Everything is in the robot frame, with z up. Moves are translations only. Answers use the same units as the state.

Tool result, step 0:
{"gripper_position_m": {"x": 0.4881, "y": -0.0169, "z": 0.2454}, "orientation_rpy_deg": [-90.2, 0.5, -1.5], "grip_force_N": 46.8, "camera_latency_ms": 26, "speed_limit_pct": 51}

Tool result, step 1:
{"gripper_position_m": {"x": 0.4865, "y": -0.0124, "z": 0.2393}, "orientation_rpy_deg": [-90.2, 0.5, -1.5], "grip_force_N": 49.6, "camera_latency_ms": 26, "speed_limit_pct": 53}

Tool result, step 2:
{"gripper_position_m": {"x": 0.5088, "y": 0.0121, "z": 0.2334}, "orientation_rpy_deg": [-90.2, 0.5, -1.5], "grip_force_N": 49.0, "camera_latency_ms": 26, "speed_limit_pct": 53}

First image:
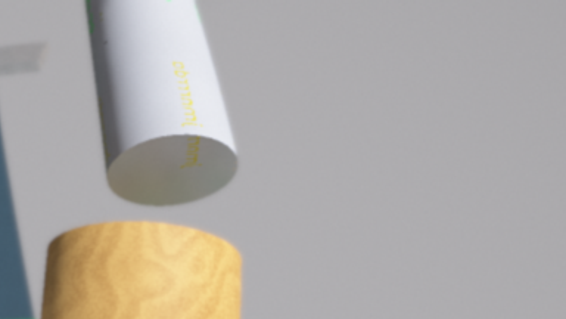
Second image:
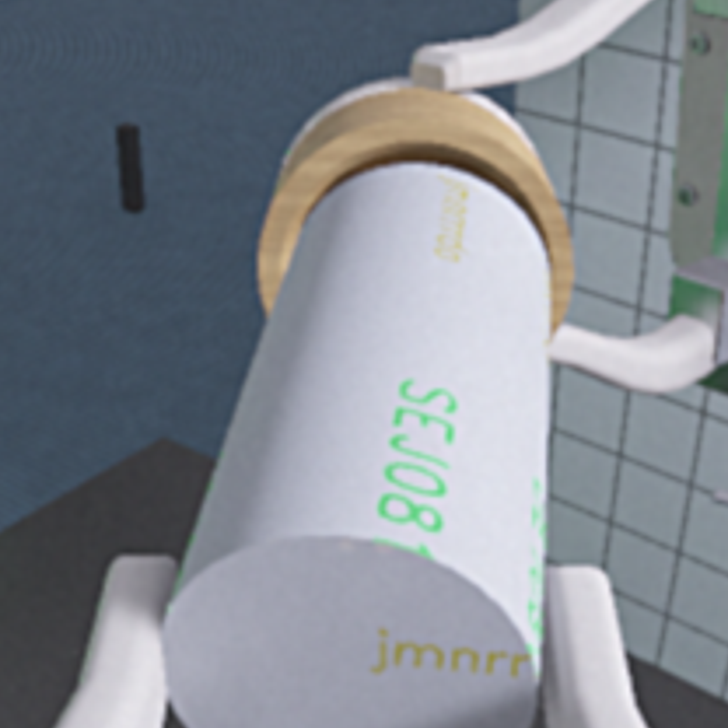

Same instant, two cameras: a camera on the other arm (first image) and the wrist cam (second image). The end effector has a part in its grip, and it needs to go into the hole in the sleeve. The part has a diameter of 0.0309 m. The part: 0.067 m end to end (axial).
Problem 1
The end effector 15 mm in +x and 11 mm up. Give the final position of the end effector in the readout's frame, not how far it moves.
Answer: {"x": 0.5238, "y": 0.0121, "z": 0.2444}

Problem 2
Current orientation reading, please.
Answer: [-90.2, 0.5, -1.5]
